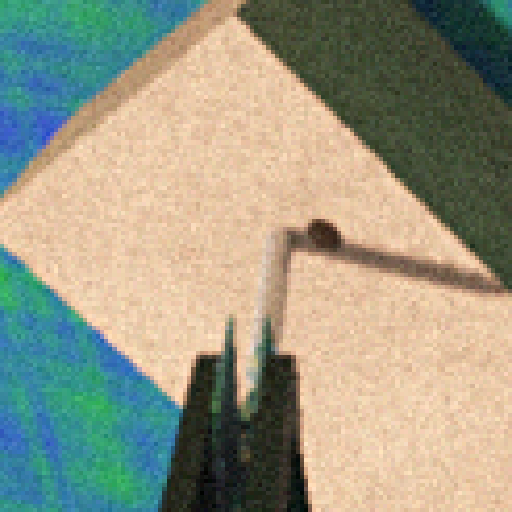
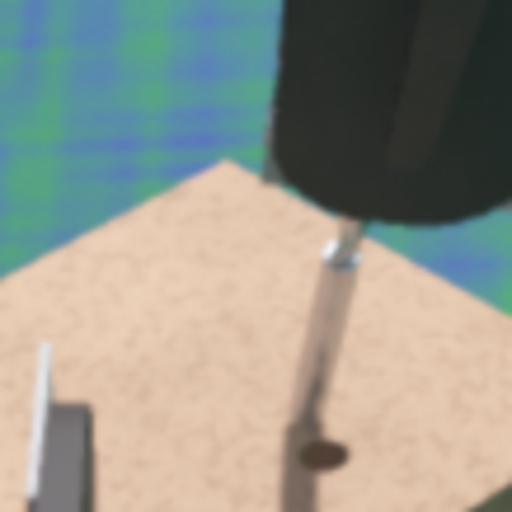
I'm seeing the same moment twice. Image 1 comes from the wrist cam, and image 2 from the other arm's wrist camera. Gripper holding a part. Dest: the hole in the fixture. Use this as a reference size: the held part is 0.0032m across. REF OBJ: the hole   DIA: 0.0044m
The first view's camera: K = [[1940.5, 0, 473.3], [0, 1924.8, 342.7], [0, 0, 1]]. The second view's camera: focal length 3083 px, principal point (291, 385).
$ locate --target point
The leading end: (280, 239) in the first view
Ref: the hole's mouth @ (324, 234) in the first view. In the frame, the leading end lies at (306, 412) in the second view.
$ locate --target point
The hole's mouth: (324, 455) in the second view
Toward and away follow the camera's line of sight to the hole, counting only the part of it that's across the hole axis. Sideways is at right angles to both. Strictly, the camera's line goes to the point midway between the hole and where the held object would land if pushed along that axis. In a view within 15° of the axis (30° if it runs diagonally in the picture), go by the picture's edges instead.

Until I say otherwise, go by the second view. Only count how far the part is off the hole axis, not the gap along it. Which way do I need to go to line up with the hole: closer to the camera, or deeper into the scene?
Closer to the camera.
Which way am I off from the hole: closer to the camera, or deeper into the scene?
Deeper into the scene.
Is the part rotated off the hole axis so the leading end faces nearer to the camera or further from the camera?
Further
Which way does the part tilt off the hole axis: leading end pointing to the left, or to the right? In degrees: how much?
Left, 9°
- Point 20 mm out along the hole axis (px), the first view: (248, 351)
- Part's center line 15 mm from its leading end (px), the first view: (270, 311)
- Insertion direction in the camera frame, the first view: [0.34, -0.65, 0.68]
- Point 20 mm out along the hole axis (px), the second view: (314, 258)
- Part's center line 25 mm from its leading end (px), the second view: (345, 245)
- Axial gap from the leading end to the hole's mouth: 0.7 mm
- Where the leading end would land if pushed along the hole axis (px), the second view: (306, 418)
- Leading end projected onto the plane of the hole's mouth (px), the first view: (282, 236)
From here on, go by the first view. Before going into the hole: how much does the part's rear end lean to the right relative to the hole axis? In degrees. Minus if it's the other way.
13
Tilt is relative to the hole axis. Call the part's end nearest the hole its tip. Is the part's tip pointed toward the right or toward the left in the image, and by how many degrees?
Toward the left, 13°
